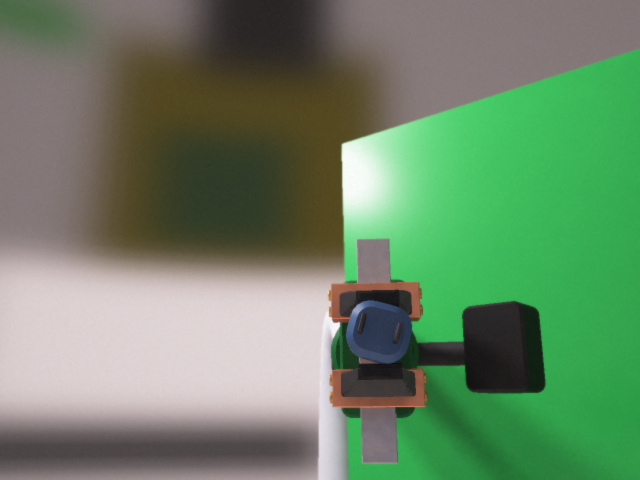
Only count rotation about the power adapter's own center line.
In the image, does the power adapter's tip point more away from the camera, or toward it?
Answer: Toward

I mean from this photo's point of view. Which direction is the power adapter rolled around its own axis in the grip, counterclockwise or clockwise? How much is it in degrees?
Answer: Clockwise, 16°

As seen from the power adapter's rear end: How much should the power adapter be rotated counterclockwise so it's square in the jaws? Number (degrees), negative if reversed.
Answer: -16
